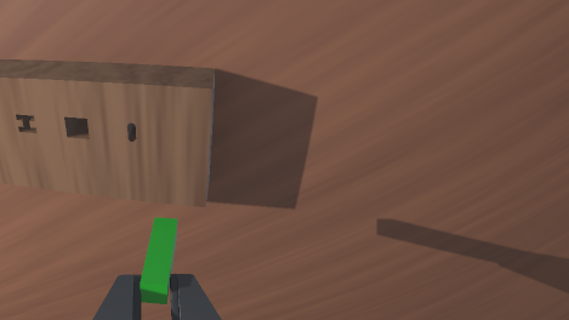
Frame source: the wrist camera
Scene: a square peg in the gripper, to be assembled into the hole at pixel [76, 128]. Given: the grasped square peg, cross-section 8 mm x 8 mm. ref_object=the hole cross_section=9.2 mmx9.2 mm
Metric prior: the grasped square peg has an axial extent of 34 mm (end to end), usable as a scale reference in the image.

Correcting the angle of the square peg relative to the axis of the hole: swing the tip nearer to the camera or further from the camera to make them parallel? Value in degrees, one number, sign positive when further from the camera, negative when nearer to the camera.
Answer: -8
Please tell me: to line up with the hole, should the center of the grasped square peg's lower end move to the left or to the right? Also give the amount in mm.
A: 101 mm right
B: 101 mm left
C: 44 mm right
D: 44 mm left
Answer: D
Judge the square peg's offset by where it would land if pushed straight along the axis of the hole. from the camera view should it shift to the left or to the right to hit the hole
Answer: to the left
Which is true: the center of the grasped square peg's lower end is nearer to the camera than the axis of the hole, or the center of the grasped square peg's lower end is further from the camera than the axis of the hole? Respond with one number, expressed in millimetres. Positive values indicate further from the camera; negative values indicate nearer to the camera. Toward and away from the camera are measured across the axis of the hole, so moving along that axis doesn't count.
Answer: 10
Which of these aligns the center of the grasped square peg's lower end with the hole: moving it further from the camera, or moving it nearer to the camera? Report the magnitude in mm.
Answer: nearer, 10 mm
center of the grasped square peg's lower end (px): (165, 227)
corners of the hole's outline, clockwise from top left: (64, 116), (87, 118), (89, 139), (67, 137)
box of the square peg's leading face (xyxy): [154, 217, 177, 236]
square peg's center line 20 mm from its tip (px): (159, 264)
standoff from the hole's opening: 22 mm
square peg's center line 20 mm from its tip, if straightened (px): (155, 269)
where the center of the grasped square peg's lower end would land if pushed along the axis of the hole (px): (175, 187)
